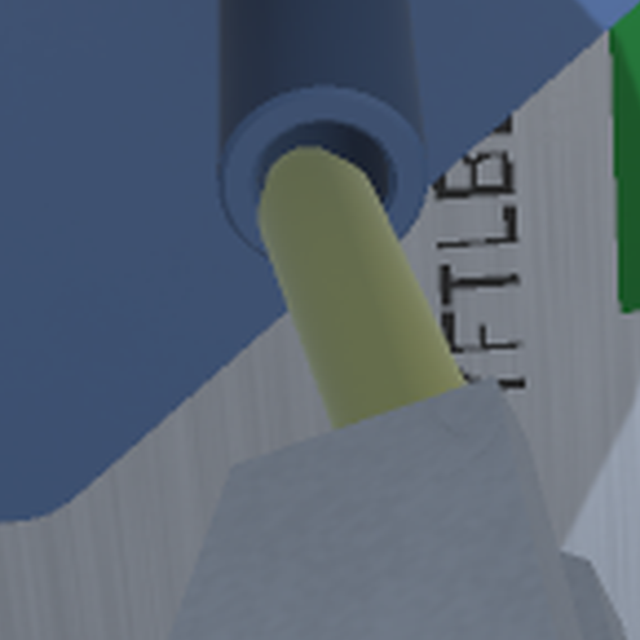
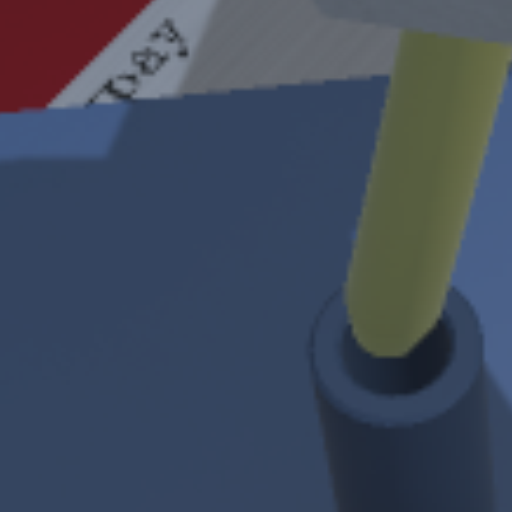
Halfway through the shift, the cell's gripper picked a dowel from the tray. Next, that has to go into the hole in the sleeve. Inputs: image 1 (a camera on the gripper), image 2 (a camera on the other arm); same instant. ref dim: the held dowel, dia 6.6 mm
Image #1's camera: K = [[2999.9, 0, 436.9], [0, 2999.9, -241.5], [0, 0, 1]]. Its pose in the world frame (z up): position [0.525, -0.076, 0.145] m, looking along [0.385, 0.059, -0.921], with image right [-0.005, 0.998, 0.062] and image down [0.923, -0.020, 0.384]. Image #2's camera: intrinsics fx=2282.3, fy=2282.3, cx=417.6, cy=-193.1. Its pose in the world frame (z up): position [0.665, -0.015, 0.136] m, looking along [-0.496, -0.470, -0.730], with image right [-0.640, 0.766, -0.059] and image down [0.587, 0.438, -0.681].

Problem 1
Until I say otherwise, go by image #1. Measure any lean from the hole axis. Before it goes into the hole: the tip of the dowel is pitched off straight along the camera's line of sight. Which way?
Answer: Away from the lens
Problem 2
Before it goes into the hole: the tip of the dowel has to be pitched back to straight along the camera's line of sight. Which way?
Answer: Toward the lens
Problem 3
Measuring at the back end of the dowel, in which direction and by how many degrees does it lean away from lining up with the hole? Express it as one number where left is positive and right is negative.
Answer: -8°
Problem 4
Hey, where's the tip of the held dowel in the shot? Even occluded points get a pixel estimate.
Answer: (306, 185)
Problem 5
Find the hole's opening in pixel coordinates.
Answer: (323, 183)
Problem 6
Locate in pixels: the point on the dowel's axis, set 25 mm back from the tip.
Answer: (389, 383)
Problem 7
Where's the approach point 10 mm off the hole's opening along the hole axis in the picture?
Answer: (328, 281)
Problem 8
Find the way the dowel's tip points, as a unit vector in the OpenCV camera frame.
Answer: [-0.20, -0.24, 0.95]
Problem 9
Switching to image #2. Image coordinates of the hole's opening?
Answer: (395, 342)
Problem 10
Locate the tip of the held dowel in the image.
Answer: (386, 327)
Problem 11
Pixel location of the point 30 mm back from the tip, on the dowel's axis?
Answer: (453, 53)
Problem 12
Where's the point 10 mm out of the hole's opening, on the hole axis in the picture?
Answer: (384, 263)
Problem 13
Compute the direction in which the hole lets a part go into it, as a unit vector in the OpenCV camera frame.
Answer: [0.06, 0.68, 0.73]
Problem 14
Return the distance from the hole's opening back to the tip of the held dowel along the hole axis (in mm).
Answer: 1 mm
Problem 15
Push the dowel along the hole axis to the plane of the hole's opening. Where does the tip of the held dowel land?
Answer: (386, 332)
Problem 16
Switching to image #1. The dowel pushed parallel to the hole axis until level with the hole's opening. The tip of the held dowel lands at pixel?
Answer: (306, 180)
